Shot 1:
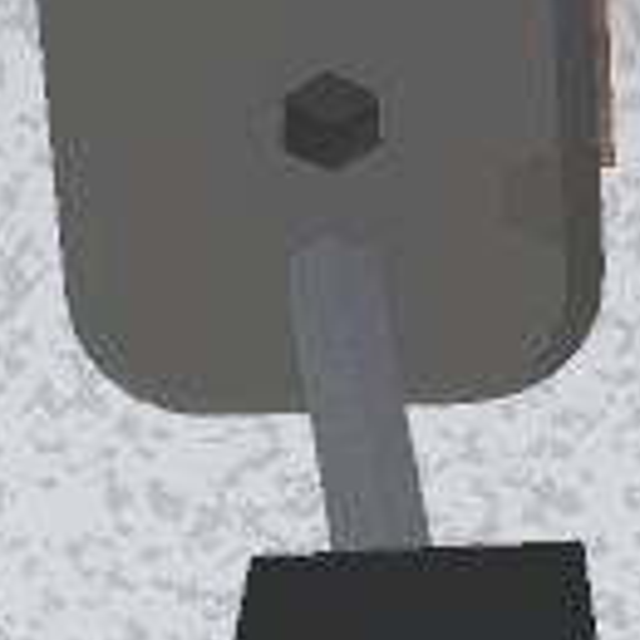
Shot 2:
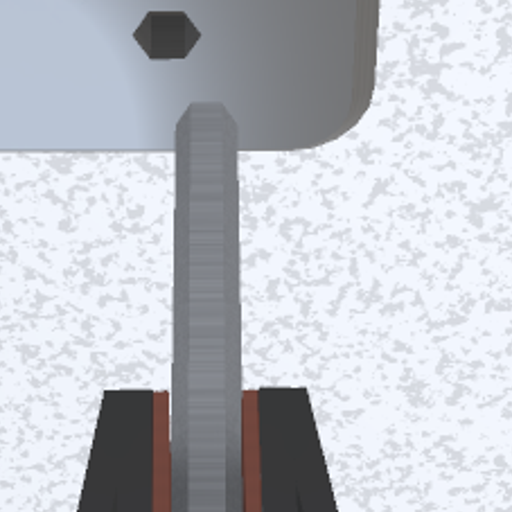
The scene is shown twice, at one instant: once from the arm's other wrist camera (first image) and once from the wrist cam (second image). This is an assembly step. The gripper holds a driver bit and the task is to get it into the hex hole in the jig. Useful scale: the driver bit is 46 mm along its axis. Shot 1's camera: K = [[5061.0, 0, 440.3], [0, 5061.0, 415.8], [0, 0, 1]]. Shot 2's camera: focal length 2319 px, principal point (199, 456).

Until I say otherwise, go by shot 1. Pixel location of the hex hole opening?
(330, 121)
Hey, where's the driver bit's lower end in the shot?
(333, 276)
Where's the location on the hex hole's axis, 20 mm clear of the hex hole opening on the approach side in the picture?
(324, 323)
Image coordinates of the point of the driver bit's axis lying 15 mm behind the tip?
(362, 439)
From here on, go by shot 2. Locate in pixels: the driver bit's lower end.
(206, 122)
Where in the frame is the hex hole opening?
(166, 35)
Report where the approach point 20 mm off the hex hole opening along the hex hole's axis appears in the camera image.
(161, 225)
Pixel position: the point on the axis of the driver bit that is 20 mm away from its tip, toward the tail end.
(206, 309)
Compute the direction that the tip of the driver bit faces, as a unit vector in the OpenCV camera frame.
[0.00, -0.69, 0.72]
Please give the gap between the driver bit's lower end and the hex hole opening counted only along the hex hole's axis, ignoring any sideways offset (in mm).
9.7
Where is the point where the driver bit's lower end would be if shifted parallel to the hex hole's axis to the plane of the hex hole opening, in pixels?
(207, 34)
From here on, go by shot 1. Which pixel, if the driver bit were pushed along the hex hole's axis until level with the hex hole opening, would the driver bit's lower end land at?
(336, 181)
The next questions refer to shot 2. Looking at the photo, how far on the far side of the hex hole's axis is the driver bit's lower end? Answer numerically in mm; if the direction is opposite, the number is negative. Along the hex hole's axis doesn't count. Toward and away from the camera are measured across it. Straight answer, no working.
-0.2
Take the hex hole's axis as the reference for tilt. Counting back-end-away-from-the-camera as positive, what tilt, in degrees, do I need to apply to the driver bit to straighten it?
5 degrees
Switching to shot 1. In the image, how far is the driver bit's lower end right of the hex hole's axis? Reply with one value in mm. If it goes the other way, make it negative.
0.3
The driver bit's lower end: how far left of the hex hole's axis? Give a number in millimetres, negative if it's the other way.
-0.3
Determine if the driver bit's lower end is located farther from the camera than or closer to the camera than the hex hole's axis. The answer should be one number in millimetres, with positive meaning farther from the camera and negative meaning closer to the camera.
2.9
